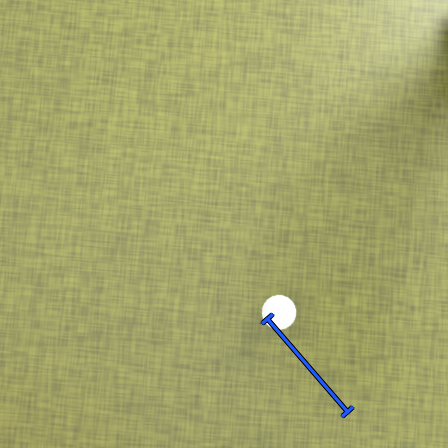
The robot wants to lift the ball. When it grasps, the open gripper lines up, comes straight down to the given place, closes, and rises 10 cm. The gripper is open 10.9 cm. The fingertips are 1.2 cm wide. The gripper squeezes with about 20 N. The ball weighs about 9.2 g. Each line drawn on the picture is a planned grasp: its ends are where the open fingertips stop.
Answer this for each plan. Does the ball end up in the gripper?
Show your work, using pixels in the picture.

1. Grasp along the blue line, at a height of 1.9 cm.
Open fingertips: (267, 318) and (347, 411)
Way in: a finger hits the ball at (272, 315).
Answer: No
